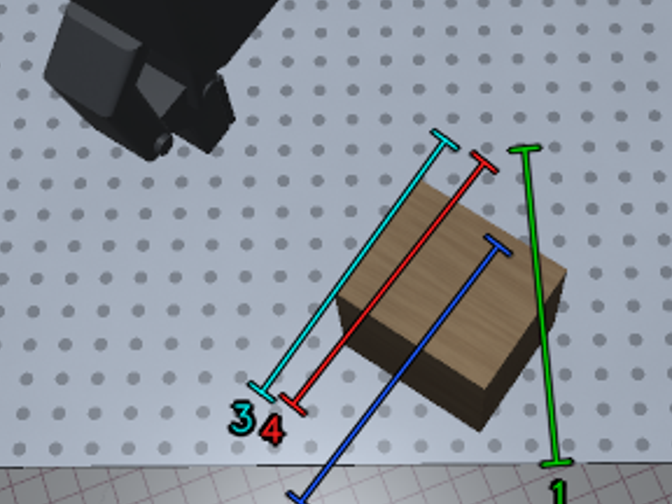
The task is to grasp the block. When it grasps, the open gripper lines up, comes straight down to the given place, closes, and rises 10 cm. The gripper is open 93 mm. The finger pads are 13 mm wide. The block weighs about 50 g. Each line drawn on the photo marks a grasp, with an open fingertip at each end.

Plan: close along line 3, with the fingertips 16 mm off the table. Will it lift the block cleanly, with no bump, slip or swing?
No
